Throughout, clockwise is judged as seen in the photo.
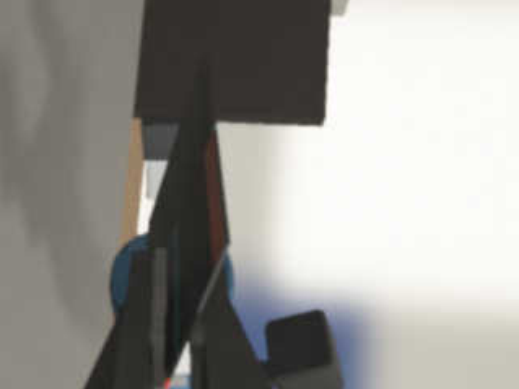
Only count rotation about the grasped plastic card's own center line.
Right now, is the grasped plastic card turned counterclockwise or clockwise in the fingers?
clockwise
